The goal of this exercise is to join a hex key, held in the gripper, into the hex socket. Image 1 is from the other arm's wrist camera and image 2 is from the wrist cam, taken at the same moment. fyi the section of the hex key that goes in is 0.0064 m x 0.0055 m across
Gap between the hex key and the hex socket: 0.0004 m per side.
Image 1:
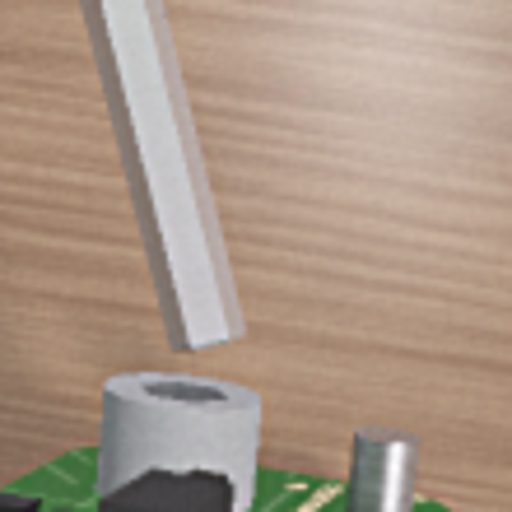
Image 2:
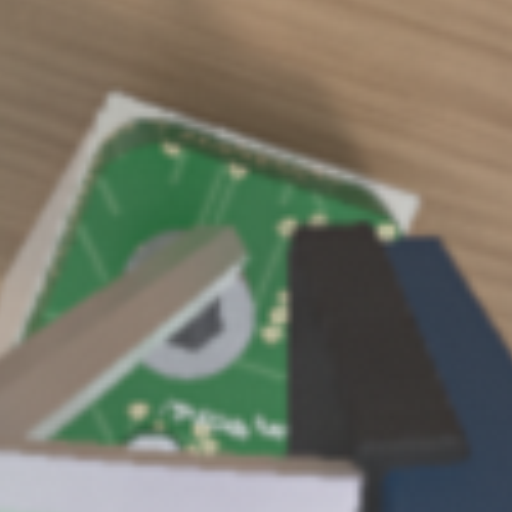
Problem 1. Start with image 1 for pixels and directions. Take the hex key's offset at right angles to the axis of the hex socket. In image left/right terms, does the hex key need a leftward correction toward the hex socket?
Yes

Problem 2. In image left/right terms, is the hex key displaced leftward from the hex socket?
No

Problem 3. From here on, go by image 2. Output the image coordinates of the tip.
(215, 253)

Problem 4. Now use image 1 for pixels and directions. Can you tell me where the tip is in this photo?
(209, 344)

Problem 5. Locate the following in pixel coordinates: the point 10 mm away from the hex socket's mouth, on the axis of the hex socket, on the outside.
(194, 268)

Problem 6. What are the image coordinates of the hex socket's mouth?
(183, 391)

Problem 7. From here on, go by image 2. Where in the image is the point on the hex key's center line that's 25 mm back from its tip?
(143, 308)

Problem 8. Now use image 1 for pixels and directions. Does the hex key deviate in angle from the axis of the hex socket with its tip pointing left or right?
right

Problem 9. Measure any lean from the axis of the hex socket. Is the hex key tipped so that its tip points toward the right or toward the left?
Its tip points toward the right.

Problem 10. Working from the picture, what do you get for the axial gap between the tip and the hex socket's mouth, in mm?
2

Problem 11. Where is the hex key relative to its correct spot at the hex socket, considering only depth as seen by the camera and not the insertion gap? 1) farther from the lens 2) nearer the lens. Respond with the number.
1

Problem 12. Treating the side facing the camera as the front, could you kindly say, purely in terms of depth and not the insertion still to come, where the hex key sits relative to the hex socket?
Behind it

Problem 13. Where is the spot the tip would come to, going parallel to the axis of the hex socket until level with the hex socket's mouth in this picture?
(207, 373)

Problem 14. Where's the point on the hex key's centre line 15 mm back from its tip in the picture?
(163, 164)

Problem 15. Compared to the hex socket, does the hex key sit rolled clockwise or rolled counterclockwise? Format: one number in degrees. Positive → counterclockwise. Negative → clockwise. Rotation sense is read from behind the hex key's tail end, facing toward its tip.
+22

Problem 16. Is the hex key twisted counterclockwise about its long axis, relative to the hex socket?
yes

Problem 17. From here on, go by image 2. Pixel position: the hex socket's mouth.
(189, 318)

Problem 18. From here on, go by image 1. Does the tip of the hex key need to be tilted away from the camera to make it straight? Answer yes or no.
yes

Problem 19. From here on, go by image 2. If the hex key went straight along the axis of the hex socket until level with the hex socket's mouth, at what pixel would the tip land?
(213, 244)

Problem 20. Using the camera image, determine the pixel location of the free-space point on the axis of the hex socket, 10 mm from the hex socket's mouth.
(197, 357)
